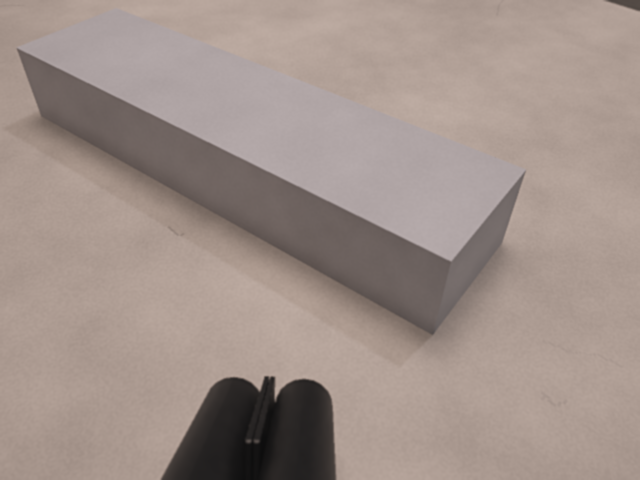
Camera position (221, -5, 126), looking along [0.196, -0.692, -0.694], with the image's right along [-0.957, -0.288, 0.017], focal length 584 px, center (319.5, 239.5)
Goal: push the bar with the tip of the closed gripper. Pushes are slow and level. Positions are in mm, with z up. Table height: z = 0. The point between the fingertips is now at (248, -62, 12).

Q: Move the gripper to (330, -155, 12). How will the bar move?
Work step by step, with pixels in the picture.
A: The push goes from (269, 422) to (140, 126).
In the picture, it goes mostly up.
The center of mass is at (242, 138). Projected to the push's height, it's at (242, 144).
The push's line passes left of the center of mass.
Pushing up, left of the center of mass, turns it clockwise.
Answer: It slides, and turns clockwise by about 10° (seen from above).

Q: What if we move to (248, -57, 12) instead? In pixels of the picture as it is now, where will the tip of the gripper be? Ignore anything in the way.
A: (259, 444)

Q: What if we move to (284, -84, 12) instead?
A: (163, 305)
